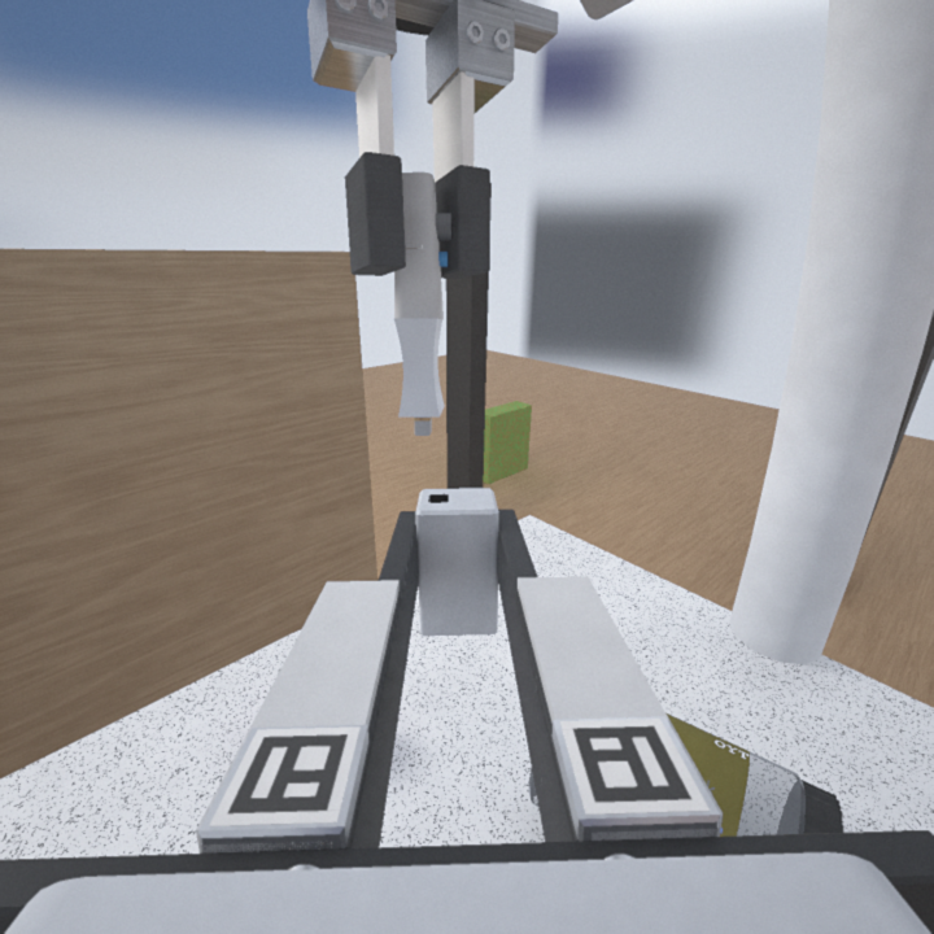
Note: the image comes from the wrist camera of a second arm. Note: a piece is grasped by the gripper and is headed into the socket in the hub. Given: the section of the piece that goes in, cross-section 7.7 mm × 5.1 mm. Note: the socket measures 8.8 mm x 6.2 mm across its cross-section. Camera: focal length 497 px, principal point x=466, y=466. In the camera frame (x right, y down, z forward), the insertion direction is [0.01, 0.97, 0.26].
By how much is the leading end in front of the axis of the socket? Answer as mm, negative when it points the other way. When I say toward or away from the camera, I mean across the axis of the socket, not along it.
-0.5

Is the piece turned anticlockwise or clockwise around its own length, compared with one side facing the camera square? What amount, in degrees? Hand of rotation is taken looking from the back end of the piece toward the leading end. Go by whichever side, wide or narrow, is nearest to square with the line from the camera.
Clockwise, 7°

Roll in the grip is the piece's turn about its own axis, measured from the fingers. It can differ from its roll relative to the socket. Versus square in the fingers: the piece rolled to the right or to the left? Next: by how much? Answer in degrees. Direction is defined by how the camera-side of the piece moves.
Left, 27°

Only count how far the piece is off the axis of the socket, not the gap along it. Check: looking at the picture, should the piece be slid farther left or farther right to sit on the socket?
Farther right

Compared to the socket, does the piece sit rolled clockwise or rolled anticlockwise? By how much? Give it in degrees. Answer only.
Clockwise, 3°
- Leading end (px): x=423, y=433
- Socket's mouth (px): x=438, y=498
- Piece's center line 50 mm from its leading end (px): x=418, y=271
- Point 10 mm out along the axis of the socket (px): x=438, y=470
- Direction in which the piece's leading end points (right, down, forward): [0.01, 0.97, 0.26]
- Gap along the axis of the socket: 22.6 mm
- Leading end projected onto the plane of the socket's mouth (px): x=425, y=498
